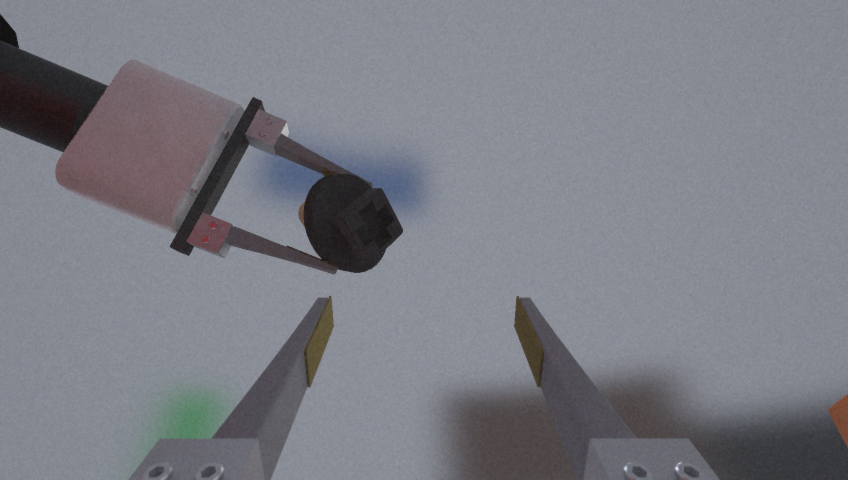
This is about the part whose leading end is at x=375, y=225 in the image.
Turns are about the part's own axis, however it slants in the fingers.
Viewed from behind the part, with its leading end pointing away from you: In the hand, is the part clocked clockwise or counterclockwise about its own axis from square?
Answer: counterclockwise
